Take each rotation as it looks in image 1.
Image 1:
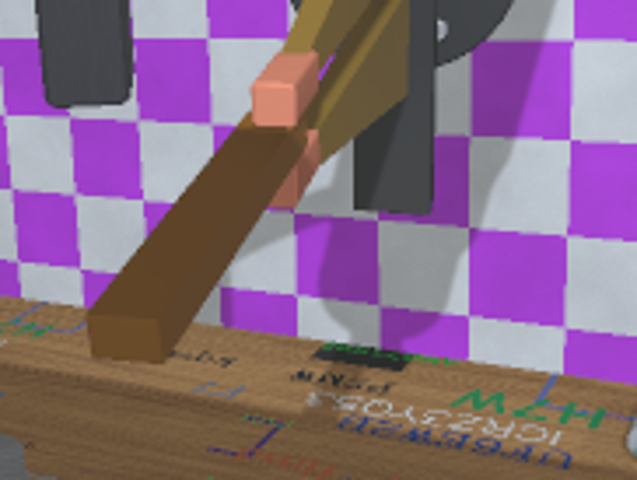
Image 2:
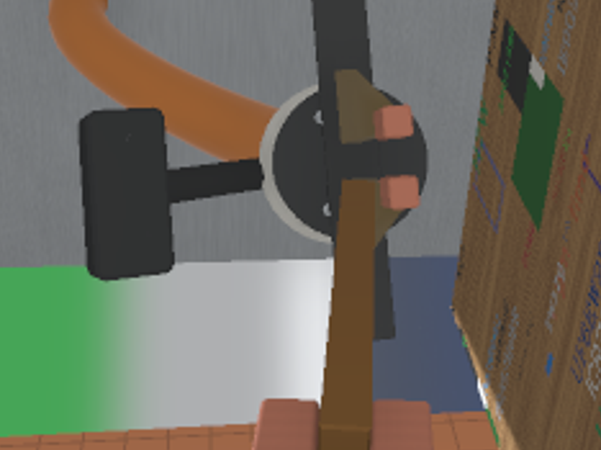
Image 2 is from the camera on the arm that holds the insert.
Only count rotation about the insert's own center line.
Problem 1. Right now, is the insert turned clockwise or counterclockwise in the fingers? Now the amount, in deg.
counterclockwise, 3°
